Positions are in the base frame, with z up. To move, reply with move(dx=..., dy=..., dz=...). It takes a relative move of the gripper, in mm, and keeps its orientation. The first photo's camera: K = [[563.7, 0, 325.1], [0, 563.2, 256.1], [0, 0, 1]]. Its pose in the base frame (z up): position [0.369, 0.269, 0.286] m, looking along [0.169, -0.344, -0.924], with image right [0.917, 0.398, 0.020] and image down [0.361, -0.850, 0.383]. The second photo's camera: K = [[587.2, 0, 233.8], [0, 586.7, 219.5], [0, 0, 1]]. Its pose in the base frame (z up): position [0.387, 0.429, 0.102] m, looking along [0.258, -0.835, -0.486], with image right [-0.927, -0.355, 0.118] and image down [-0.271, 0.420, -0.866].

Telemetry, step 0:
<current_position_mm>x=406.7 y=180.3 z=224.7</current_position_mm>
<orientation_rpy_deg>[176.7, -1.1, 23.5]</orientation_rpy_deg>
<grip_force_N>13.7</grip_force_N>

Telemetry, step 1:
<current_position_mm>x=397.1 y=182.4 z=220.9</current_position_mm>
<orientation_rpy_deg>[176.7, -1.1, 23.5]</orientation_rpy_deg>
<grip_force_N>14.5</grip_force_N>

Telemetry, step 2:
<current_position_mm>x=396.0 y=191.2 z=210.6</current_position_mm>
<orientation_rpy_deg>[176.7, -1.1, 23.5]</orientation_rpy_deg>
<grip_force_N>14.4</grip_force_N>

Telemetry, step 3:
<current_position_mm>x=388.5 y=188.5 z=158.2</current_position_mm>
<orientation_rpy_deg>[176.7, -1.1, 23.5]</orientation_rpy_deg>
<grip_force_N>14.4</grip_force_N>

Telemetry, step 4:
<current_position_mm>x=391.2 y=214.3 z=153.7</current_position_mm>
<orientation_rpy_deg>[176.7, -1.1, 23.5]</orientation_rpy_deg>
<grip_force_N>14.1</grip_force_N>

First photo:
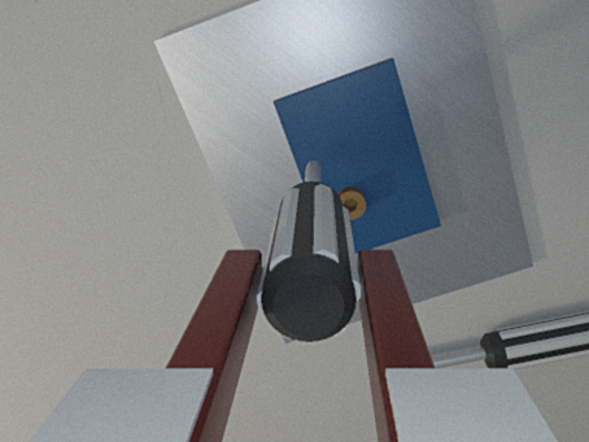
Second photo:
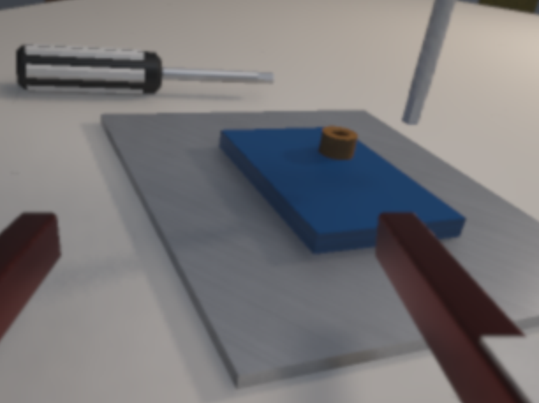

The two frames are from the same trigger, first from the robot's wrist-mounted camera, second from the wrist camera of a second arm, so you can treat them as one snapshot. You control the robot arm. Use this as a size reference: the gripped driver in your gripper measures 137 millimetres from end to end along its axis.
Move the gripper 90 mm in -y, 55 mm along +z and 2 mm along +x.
move(dx=2.0, dy=-90.0, dz=55.0)
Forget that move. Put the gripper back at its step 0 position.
move(dx=15.5, dy=-34.0, dz=71.0)
